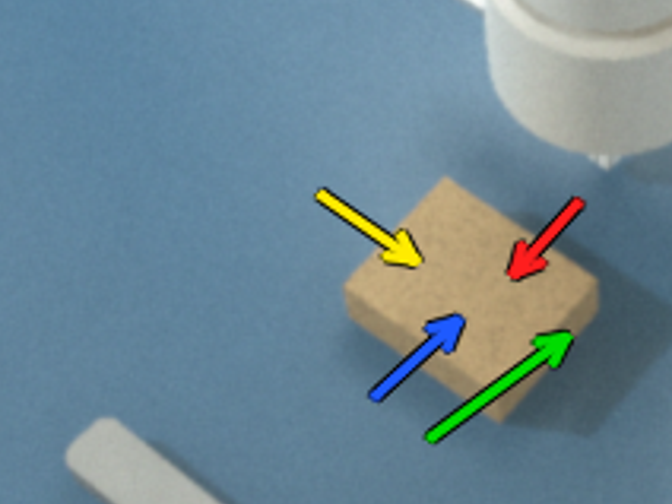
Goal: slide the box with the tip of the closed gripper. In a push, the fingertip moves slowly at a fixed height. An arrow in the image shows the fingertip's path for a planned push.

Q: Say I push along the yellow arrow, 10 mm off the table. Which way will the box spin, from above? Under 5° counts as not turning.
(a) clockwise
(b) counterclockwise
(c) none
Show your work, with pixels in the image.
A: The push goes from (321, 195) to (414, 260).
In the image, it goes mostly right.
The center of mass is at (471, 298).
The push's line passes through the center of mass.
Pushing right, through the center of mass, slides it with almost no turn.
Answer: c
